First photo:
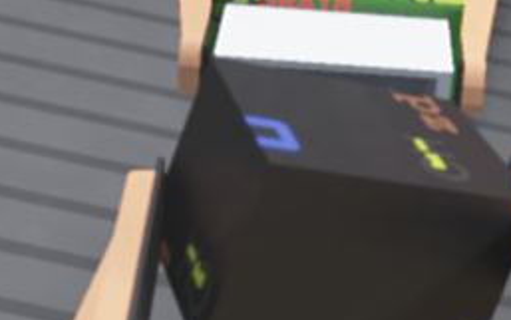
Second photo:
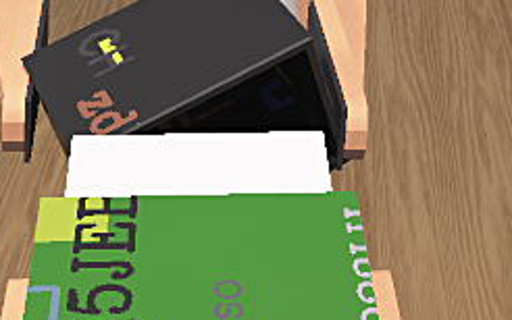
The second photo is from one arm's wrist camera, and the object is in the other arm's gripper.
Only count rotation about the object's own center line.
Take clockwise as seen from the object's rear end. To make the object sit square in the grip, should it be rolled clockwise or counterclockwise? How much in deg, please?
21.1° counterclockwise
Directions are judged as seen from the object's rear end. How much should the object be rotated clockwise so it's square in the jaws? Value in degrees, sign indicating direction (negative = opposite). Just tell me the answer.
-21.1
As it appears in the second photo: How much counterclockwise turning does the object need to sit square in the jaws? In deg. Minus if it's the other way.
-21.1
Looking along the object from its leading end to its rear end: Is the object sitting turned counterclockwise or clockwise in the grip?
Counterclockwise
